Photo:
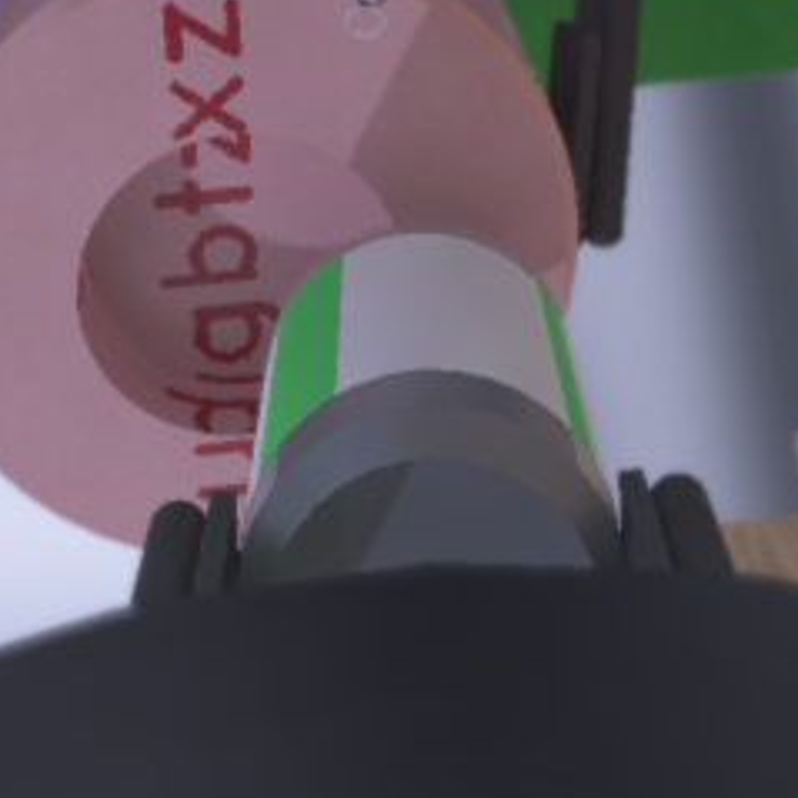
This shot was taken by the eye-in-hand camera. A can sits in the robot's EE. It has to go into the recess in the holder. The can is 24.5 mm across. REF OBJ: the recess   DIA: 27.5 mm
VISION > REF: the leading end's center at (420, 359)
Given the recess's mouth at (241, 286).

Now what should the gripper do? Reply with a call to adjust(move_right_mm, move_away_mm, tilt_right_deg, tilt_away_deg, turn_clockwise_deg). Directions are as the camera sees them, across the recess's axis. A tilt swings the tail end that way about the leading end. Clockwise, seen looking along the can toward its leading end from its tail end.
adjust(-14.1, -4.6, 5, 8, 0)
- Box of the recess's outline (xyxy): [76, 133, 402, 435]
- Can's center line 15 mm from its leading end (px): (426, 474)
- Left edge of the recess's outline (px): (77, 309)
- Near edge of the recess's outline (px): (226, 134)
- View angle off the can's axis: 29 degrees
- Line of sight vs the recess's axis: 33 degrees
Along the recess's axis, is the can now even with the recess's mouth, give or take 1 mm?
No
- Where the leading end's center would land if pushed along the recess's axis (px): (411, 313)
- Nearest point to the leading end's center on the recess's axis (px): (241, 332)
